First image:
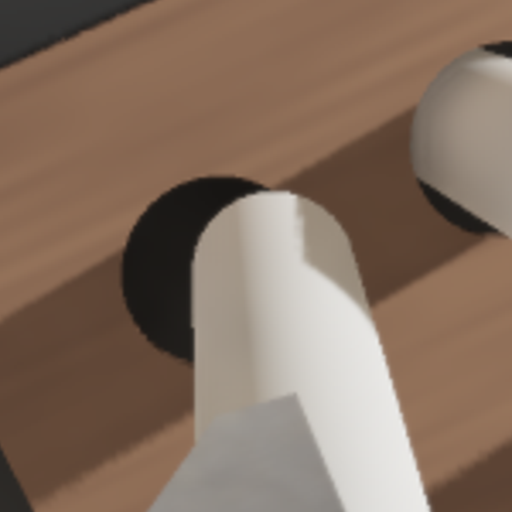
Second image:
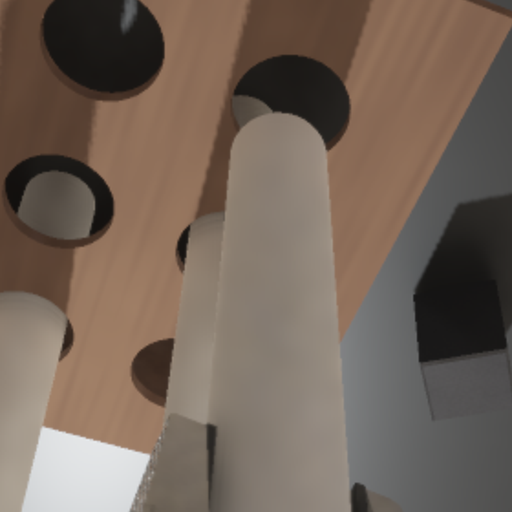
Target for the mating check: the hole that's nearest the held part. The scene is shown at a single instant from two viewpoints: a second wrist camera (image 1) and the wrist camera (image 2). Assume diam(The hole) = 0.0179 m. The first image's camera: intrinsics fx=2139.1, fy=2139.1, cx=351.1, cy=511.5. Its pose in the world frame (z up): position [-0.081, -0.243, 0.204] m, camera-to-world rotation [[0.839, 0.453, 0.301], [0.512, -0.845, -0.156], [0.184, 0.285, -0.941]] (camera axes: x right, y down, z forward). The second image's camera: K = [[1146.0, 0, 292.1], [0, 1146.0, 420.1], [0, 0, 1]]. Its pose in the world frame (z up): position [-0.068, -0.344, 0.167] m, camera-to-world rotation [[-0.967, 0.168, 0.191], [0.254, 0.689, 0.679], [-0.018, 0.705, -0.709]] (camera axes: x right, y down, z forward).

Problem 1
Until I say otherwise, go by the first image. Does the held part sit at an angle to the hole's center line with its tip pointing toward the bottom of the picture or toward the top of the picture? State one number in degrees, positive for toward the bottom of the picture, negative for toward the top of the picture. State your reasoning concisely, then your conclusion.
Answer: Tip at (273, 269)
30 mm back along its center line: (289, 371)
If it were straight, that would be at (333, 340)
The difference has a component of 29.8 px toward the bottom of the picture
At about 13.11 px/mm, that's 29.8 / 13.11 = 2.3 mm
Its tail end leans asin(2.3 / 30) = 4° that way, so its tip points toward the top of the picture
Final answer: -4
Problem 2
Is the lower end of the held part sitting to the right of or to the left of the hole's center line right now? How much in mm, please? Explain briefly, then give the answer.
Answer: Tip at (273, 269), hole at (219, 274)
Gap along the axis ≈ 6.2 mm
Pushed straight in, it lands at (263, 256)
Its miss has a component of 43.7 px to the right
Scale that way ≈ 10.98 px/mm
Offset = 43.7 / 10.98 = 4.0 mm
Final answer: Right, 4.0 mm
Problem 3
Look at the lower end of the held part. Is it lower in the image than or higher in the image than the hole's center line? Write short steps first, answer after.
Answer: Tip at (273, 269), hole at (219, 274)
Gap along the axis ≈ 6.2 mm
Pushed straight in, it lands at (263, 256)
Its miss has a component of 16.1 px toward the top of the picture
Scale that way ≈ 10.96 px/mm
Offset = 16.1 / 10.96 = 1.5 mm
Final answer: Higher
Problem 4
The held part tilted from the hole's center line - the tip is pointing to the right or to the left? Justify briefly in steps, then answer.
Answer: Tip at (273, 269)
30 mm back along its center line: (289, 371)
If it were straight, that would be at (333, 340)
The difference has a component of 44.3 px to the left
At about 13.23 px/mm, that's 44.3 / 13.23 = 3.3 mm
Its tail end leans asin(3.3 / 30) = 6° that way, so its tip points to the right
Final answer: Right
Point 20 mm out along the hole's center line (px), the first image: (250, 318)
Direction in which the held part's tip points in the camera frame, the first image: [-0.07, -0.36, 0.93]
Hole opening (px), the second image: (290, 110)
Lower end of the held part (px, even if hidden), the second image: (278, 156)
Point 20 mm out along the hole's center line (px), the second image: (288, 186)
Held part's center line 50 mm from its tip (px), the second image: (276, 343)
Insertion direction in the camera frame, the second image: [0.02, -0.71, 0.71]
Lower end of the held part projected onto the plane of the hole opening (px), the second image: (279, 133)
